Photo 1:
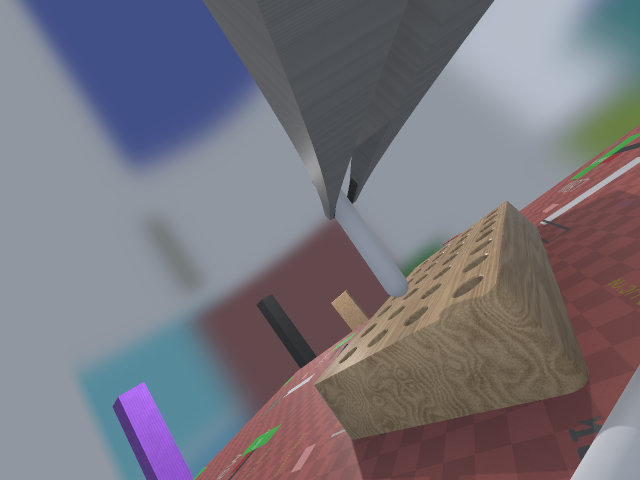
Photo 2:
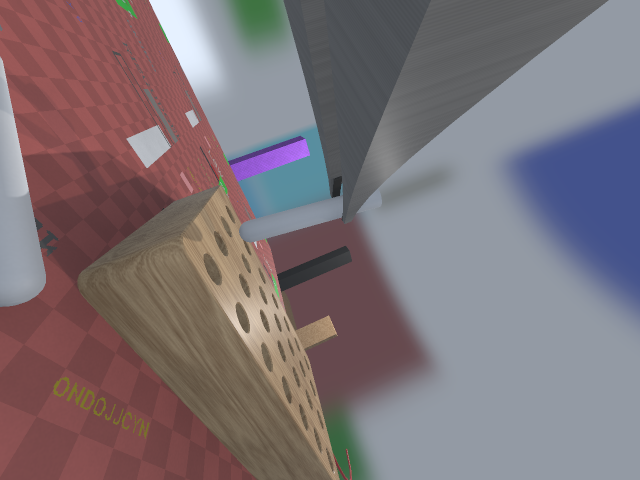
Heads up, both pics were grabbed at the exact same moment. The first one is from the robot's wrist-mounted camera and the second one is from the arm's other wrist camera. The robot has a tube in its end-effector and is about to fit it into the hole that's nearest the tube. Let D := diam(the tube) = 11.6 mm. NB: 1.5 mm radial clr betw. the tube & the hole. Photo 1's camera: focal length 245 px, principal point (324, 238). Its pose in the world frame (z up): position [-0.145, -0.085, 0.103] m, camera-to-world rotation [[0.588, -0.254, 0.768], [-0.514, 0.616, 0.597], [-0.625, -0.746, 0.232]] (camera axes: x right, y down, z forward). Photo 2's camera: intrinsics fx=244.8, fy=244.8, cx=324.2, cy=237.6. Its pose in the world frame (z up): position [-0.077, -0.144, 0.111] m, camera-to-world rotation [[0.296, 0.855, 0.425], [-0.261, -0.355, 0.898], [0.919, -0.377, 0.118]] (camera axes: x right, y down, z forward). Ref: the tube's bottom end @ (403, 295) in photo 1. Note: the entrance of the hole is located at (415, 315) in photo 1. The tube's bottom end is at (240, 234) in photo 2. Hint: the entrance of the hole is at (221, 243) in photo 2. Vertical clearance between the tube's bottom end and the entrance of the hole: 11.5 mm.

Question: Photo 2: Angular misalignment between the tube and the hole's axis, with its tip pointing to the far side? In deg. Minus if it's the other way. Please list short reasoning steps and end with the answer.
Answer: If it were straight, the tube would be seen about 79° from end-on
It's seen about 77° from end-on
Its tail end leans 79 - 77 = 2° to the near side, so its tip points to the far side
So: 2
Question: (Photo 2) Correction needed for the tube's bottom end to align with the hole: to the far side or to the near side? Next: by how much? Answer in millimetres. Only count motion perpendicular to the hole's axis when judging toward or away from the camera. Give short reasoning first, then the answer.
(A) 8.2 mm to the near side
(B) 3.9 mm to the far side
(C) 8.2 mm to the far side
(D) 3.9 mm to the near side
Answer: Photo 2: tip at (240, 234), hole at (221, 243)
Photo 1: tip at (403, 295), hole at (415, 315)
Let g be the gap along the axis, d the offset away from photo 2's camera, and s the offset downward in photo 2
s ≈ -0.7 mm
In photo 2 it looks 10.2 mm out along the axis: 0.97 g + 0.26 d = 10.2
In photo 1 it looks 1.9 mm across the axis (right is positive): -0.63 d + 0.78 s = 1.9
Solving: g = 11.6 mm, d = -3.9 mm
So: B
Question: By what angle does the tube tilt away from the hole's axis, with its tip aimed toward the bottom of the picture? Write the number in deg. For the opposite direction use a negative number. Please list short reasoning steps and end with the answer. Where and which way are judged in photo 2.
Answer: Tip at (240, 234)
50 mm back along its center line: (330, 209)
If it were straight, that would be at (326, 200)
The difference has a component of 9.7 px toward the bottom of the picture
At about 1.83 px/mm, that's 9.7 / 1.83 = 5.3 mm
Its tail end leans asin(5.3 / 50) = 6° that way, so its tip points toward the top of the picture
So: -6
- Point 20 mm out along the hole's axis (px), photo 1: (388, 283)
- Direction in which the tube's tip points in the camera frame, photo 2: [-0.96, 0.27, -0.09]
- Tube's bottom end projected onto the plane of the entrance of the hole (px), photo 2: (218, 242)
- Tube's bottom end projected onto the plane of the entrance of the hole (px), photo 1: (420, 314)
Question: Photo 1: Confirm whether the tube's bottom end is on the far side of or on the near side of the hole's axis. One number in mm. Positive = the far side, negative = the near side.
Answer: -3.3
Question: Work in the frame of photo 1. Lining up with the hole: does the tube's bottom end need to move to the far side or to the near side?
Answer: Far side
